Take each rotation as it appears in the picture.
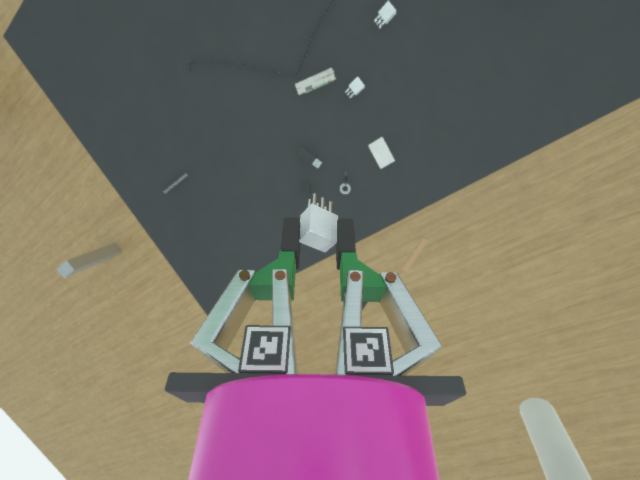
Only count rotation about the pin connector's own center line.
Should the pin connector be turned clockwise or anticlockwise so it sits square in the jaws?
Anticlockwise
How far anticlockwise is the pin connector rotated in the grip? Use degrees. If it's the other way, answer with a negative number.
-32
